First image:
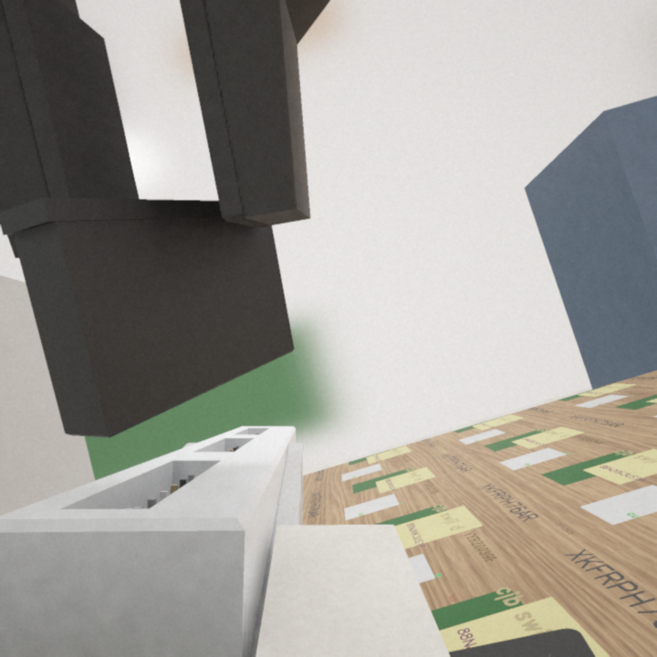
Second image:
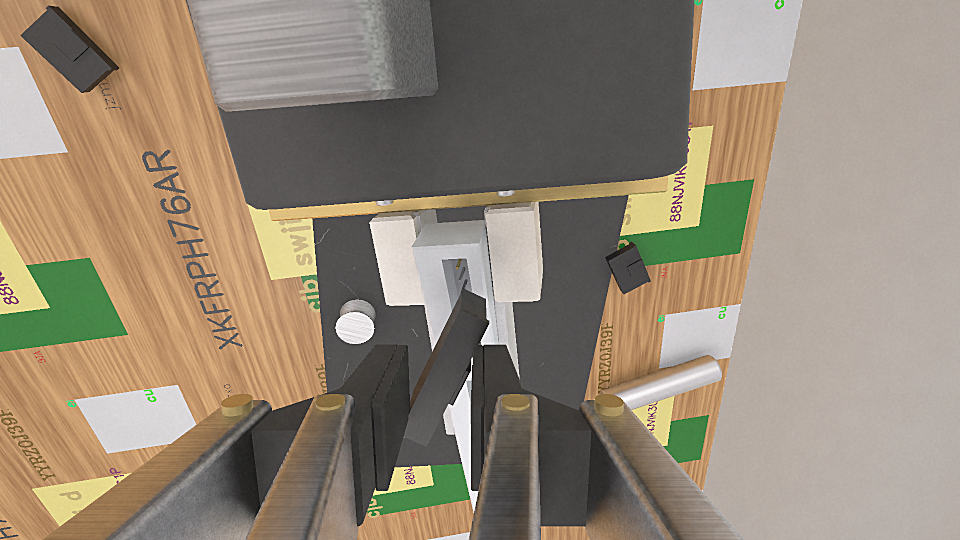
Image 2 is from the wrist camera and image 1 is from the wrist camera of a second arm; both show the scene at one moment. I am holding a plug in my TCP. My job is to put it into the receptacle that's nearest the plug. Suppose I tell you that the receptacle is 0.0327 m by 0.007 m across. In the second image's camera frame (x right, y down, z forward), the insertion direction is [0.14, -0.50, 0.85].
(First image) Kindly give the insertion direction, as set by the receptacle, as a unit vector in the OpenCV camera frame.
[0.00, 0.99, -0.15]
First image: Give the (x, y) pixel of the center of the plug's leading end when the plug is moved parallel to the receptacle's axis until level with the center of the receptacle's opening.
(199, 471)
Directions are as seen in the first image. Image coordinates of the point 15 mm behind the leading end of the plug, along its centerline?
(177, 265)
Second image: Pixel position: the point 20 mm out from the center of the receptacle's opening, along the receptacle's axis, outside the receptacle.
(449, 354)
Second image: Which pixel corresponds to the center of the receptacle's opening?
(463, 308)
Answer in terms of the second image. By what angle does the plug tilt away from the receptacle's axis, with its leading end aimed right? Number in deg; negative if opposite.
-3
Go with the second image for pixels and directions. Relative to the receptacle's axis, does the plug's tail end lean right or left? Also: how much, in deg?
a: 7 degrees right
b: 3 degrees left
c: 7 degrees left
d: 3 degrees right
d
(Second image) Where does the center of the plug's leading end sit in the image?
(449, 344)
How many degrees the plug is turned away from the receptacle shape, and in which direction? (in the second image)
32° clockwise
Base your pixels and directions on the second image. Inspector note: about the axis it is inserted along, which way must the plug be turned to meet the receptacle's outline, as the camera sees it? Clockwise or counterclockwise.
counterclockwise
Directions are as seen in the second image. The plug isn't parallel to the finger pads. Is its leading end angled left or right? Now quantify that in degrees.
0 degrees
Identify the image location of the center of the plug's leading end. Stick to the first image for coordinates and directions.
(203, 385)
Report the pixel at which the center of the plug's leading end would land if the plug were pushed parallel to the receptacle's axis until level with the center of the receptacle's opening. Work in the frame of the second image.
(456, 321)
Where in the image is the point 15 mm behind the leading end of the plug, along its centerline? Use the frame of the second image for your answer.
(445, 367)
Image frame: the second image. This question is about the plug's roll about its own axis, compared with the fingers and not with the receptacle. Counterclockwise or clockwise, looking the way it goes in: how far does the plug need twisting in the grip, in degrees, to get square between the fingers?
counterclockwise, 26 degrees
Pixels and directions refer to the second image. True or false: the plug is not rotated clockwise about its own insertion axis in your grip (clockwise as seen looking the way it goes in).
False
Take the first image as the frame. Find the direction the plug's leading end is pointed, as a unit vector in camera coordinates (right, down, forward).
[0.16, 0.97, 0.15]
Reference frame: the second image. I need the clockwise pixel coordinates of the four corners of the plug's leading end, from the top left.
(463, 288), (485, 298), (435, 398), (414, 388)
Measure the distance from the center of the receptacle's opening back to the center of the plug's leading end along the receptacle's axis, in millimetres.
10
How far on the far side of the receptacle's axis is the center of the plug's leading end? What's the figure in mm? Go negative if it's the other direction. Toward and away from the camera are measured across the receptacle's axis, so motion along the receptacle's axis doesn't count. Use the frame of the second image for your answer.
5
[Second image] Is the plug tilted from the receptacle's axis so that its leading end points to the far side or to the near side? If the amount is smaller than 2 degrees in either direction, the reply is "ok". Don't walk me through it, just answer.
Far side
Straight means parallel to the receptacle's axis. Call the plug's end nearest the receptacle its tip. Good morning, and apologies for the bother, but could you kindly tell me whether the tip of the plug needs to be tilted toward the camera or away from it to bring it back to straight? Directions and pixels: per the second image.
Toward
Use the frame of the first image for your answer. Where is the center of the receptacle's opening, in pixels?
(164, 477)
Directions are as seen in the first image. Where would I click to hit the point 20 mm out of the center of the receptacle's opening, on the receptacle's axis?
(173, 301)
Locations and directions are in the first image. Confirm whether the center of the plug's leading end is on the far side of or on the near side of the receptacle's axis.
Far side
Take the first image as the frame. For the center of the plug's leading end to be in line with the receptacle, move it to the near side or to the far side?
Near side
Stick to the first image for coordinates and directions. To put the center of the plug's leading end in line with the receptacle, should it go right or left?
Left
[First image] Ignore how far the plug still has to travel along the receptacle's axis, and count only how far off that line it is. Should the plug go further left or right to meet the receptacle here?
left
